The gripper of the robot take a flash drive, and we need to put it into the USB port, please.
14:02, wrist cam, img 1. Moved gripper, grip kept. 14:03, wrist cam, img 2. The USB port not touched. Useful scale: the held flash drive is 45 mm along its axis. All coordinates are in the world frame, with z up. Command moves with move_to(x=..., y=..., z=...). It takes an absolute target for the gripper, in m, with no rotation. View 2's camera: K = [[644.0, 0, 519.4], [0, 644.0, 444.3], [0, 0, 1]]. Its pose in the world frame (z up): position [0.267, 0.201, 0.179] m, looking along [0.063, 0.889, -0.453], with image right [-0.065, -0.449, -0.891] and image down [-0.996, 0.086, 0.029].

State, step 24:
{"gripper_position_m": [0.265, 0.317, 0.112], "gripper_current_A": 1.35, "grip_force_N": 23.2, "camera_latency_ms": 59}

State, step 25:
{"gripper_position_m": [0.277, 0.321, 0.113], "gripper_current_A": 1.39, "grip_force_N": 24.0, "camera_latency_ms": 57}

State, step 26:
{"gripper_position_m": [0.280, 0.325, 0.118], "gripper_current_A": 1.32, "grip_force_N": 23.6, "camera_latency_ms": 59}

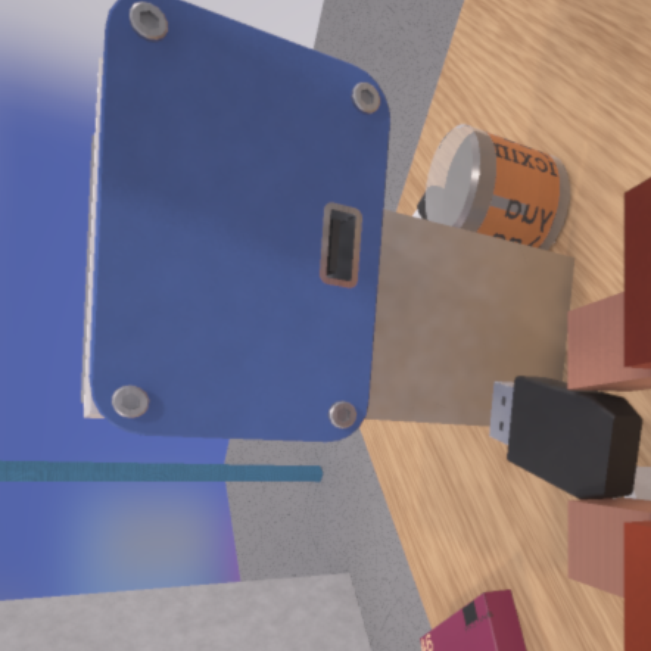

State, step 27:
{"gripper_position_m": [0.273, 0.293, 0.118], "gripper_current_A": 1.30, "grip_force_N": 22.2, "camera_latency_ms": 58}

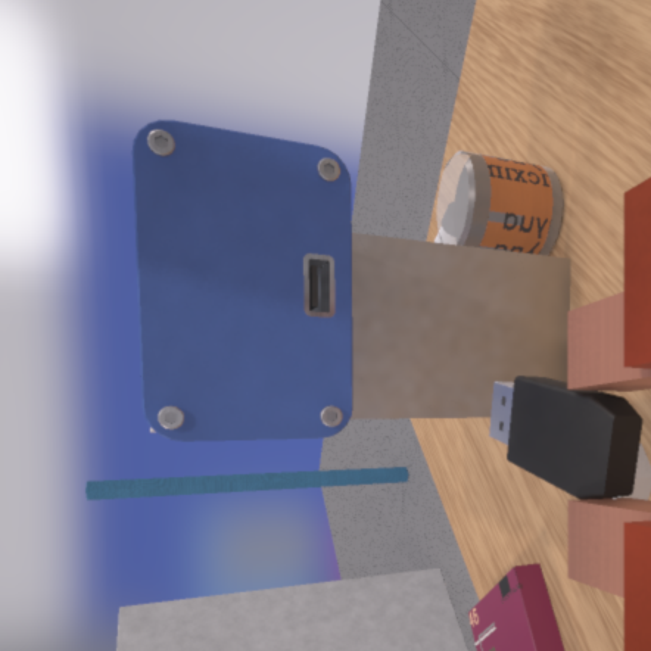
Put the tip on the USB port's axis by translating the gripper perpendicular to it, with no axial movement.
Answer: move_to(x=0.300, y=0.288, z=0.150)
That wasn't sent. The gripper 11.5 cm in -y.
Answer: move_to(x=0.273, y=0.178, z=0.118)
